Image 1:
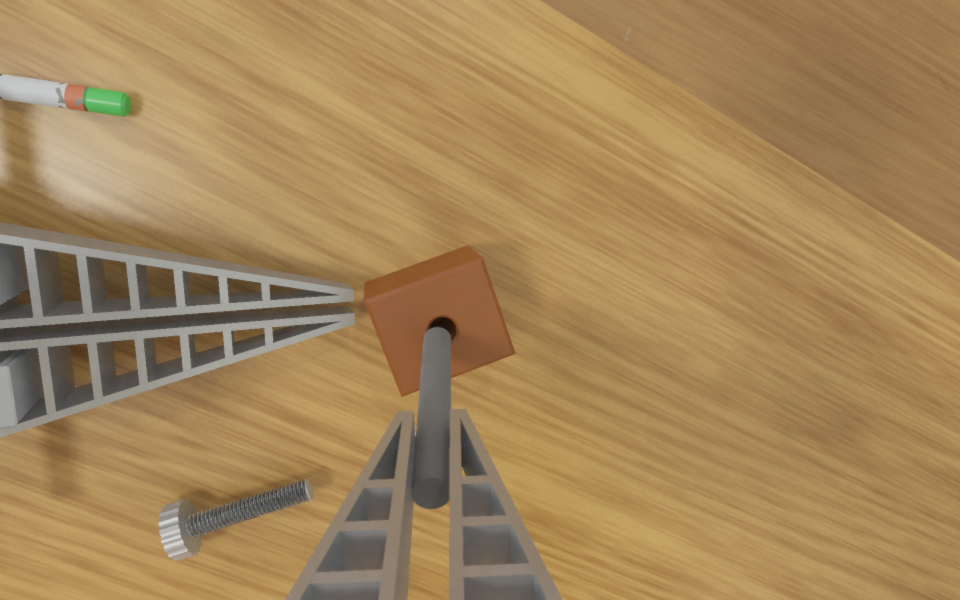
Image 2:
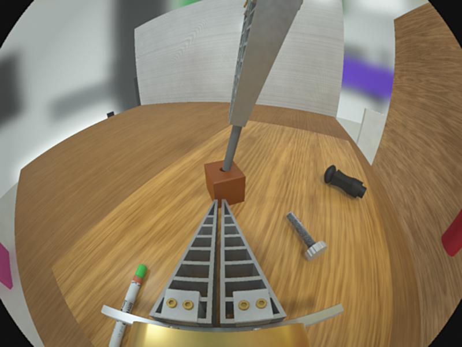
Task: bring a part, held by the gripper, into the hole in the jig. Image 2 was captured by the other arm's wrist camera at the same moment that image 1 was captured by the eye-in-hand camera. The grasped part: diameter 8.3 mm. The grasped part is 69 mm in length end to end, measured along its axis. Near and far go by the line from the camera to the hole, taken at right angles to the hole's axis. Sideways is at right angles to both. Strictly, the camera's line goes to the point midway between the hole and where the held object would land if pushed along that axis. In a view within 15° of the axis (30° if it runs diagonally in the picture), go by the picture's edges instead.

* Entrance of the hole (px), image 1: [442, 331]
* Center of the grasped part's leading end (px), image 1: [437, 339]
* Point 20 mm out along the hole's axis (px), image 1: [450, 348]
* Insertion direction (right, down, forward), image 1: [-0.16, -0.19, 0.97]
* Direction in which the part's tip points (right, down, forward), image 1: [-0.04, -0.41, 0.91]
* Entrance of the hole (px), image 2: [224, 168]
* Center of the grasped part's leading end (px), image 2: [226, 168]
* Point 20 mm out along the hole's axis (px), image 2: [223, 151]
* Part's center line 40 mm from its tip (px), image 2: [235, 133]
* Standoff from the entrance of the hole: 1.2 mm
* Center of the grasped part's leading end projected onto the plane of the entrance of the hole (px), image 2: [226, 169]
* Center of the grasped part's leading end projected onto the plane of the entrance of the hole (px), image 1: [436, 338]
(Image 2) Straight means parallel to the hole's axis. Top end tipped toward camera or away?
toward
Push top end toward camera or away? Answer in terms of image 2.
away
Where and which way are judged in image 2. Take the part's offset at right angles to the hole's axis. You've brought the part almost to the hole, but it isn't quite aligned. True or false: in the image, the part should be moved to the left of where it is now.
True
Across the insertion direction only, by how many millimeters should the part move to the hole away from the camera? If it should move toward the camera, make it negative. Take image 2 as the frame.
+1.8 mm
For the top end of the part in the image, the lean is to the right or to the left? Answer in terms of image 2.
right
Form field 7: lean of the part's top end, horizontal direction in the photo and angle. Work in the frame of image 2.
Right, 12.9°
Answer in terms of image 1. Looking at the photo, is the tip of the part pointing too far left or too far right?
It's pointing too far right.
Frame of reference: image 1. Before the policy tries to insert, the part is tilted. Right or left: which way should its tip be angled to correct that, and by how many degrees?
Left, 10.9 degrees
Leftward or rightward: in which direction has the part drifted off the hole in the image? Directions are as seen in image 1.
Leftward
